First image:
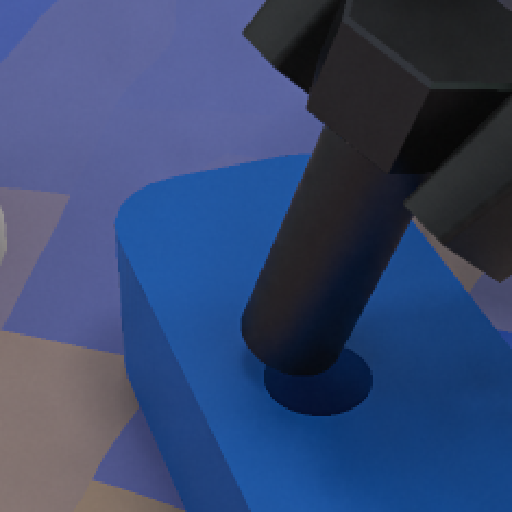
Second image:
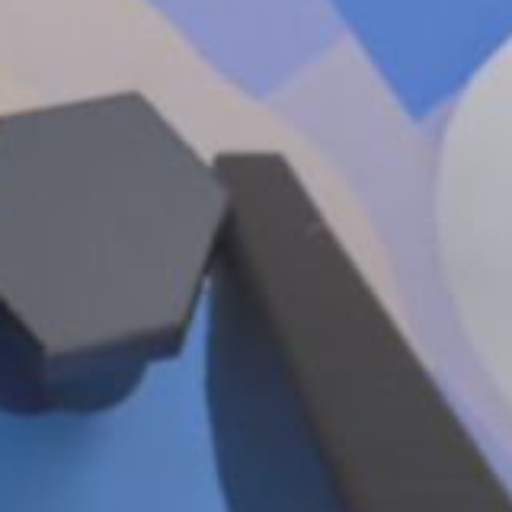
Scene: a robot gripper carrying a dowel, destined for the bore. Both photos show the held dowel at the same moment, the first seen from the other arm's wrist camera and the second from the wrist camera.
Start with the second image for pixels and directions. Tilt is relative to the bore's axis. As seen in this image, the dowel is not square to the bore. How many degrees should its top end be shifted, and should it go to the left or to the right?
16 degrees, to the right
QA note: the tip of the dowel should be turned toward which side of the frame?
Left
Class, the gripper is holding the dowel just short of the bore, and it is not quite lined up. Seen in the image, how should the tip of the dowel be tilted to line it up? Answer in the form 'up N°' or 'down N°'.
down 8°
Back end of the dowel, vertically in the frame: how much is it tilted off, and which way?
8°, down
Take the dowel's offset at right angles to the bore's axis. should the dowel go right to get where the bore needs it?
no
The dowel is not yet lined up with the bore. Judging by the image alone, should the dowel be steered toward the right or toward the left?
Toward the left
